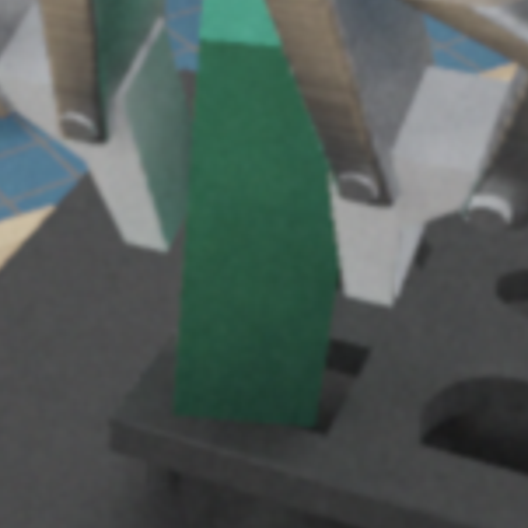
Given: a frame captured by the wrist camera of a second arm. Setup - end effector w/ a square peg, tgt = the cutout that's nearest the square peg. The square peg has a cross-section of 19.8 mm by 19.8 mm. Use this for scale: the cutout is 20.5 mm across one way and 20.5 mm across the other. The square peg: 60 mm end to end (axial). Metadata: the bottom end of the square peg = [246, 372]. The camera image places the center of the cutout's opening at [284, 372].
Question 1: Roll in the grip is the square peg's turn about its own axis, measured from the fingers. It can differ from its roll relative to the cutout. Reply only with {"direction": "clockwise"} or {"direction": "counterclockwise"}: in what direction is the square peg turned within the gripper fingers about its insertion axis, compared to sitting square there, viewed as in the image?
{"direction": "counterclockwise"}

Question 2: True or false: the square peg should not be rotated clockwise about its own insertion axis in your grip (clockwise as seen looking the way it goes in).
False

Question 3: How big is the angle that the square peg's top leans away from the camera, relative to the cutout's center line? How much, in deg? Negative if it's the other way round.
-2

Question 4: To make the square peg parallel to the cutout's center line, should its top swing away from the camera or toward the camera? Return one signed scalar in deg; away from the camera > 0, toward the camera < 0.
2

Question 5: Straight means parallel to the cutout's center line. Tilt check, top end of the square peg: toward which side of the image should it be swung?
Left

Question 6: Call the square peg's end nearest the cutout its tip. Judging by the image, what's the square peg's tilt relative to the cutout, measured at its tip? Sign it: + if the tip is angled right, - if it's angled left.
-5°

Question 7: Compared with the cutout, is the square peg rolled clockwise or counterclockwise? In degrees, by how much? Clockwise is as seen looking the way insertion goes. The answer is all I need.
Counterclockwise, 21 degrees

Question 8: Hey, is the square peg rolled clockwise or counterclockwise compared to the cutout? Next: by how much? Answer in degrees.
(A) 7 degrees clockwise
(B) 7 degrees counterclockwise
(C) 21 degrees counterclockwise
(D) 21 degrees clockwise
C

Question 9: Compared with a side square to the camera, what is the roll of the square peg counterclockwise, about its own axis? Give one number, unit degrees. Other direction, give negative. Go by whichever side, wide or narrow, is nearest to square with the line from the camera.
2

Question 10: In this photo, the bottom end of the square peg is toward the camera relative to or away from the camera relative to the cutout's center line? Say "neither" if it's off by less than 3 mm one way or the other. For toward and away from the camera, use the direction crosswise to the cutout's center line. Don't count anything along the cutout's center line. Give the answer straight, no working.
Toward

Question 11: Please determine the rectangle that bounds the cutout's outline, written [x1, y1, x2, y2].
[192, 315, 373, 436]

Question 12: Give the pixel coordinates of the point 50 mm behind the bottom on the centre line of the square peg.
[279, 75]

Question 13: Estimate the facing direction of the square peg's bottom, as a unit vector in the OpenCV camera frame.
[-0.08, 0.78, 0.62]

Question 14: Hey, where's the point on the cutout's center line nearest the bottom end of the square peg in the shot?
[285, 355]

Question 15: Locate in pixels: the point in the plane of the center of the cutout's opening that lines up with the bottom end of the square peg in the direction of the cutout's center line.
[246, 389]
